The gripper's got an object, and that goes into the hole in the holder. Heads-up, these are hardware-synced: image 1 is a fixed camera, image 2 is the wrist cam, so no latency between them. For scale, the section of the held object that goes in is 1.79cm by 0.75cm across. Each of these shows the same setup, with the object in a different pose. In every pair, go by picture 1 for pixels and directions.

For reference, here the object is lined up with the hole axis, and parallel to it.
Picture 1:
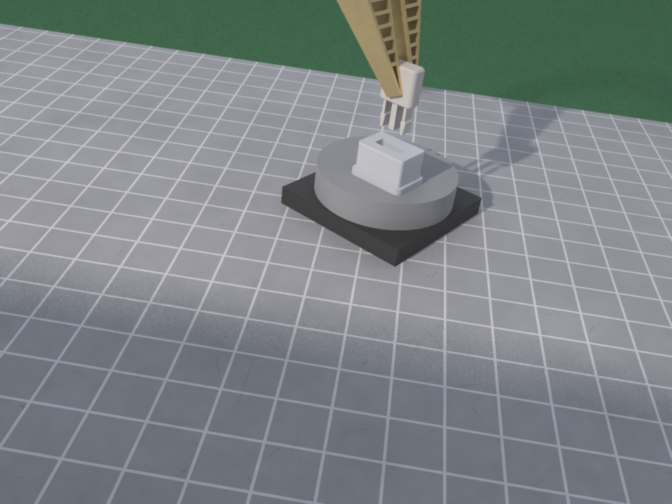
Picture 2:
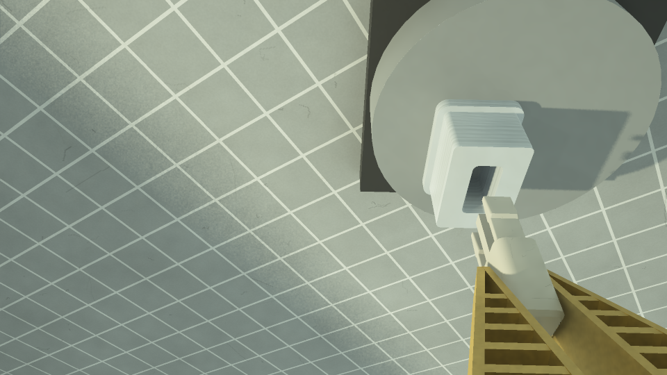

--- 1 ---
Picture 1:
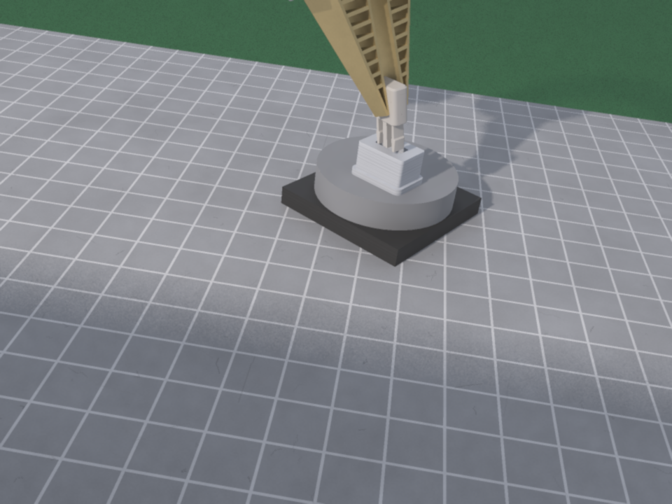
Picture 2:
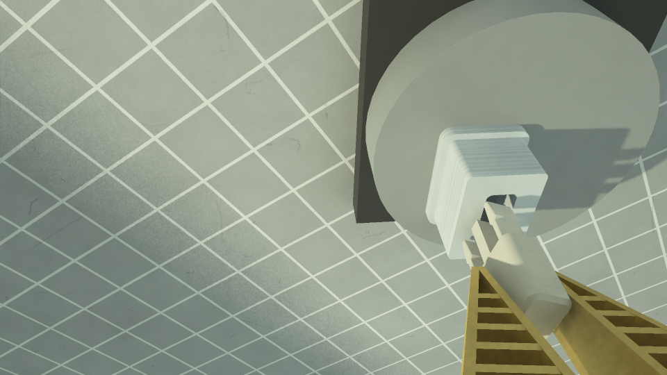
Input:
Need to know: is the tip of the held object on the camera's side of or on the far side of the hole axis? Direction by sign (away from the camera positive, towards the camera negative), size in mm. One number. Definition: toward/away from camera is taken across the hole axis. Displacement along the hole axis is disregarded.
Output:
-3.0

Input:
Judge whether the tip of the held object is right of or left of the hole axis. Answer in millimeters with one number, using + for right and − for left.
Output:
-0.7
